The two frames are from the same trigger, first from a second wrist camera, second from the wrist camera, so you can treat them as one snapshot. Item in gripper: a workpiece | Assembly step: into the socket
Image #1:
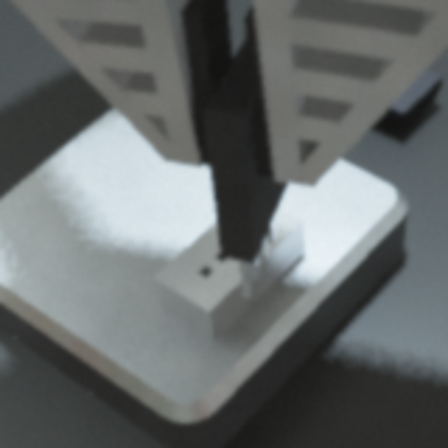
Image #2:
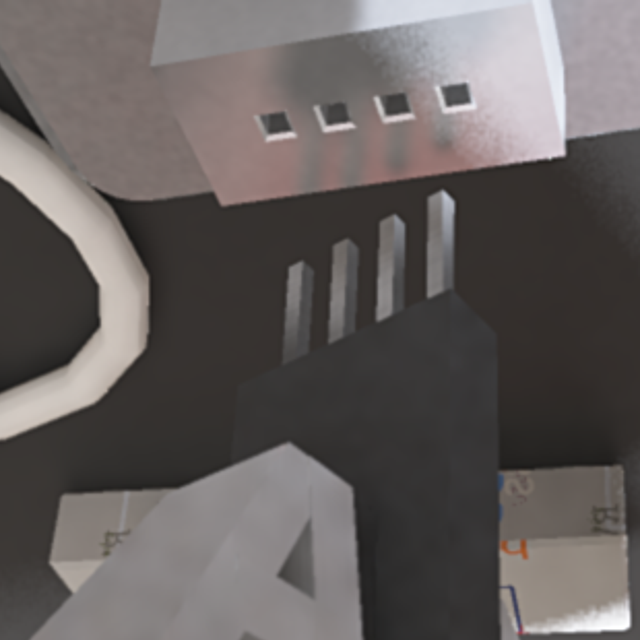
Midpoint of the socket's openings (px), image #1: [229, 248]
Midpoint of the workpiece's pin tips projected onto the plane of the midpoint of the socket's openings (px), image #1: [260, 277]

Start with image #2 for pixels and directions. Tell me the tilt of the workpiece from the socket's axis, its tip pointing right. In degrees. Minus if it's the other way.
-1.1

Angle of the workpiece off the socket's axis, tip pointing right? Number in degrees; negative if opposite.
-1.1
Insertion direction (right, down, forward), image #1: [0.09, 0.48, 0.87]
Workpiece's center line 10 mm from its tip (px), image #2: [363, 368]
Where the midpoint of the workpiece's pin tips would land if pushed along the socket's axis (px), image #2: [371, 206]
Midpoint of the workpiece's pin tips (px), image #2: [369, 235]
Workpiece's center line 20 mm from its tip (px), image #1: [250, 159]
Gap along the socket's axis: 0.23 cm
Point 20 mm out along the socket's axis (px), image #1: [215, 146]
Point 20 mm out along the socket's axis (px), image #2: [343, 401]
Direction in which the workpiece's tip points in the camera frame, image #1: [0.08, 0.49, 0.87]

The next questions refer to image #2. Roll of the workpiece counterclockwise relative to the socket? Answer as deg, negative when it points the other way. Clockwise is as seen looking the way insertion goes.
21.6

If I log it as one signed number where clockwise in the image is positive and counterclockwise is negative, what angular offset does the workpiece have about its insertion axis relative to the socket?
-21.6°
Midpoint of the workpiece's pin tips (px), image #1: [259, 267]

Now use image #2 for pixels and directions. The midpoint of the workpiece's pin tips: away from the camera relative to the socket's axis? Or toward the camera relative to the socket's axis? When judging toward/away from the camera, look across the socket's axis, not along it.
Away

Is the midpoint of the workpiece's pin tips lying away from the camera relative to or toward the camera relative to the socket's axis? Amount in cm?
0.72 cm away
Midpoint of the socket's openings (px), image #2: [364, 112]

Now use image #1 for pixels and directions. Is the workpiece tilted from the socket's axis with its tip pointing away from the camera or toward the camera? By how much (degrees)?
0.8° toward

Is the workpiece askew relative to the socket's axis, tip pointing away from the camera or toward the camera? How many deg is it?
0.8° toward

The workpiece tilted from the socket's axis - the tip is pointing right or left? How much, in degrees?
0.9° left
